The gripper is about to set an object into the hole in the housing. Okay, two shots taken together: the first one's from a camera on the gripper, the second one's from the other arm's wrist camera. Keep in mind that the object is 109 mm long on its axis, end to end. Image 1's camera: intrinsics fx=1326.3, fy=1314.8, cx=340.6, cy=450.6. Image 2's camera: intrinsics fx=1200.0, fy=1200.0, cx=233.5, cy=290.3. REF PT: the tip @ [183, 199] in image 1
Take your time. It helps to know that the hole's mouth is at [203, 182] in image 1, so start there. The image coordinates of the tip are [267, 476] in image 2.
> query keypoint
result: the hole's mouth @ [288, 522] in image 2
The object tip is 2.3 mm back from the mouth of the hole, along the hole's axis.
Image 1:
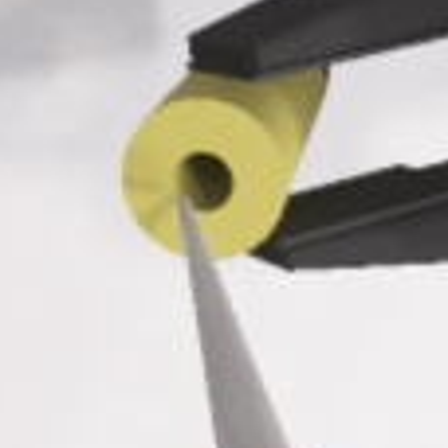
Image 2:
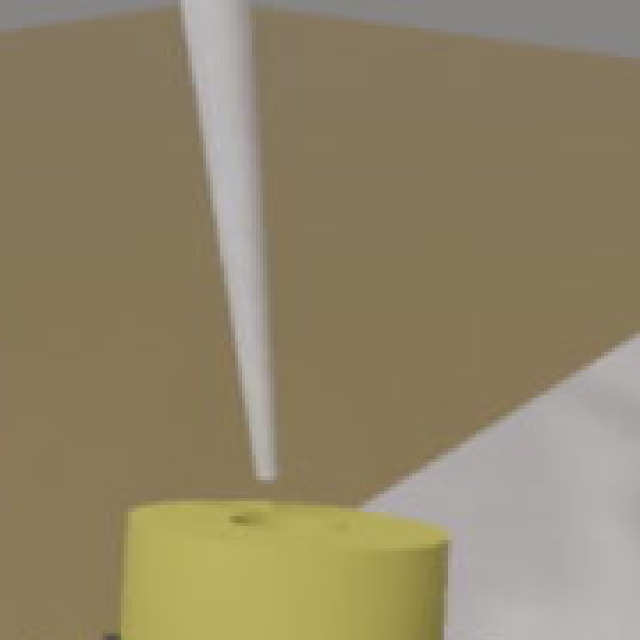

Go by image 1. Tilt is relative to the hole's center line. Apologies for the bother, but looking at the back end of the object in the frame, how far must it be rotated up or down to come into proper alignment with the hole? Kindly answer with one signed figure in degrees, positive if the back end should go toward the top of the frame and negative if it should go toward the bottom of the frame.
+9°
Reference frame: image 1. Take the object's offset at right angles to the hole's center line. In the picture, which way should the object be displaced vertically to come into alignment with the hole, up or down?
Up
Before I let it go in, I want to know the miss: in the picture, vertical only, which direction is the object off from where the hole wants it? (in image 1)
Down
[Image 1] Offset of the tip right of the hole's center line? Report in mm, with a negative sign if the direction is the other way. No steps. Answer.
-1.9
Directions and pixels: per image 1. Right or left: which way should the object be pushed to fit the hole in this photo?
It should be pushed to the right.
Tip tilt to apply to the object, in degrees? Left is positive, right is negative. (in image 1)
-16°
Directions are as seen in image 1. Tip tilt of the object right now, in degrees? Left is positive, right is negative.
+16°
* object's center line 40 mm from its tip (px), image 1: [238, 399]
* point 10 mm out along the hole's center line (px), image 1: [187, 207]
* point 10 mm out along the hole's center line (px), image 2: [298, 341]
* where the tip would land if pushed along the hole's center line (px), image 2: [265, 516]
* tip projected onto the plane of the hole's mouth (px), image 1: [186, 193]
